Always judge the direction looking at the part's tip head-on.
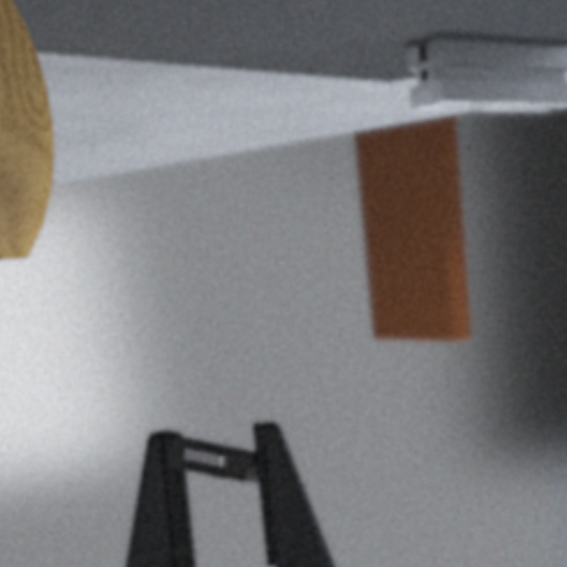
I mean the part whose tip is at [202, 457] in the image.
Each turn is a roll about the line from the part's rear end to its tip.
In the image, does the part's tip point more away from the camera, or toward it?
toward

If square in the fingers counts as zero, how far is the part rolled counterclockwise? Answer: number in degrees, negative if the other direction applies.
-17
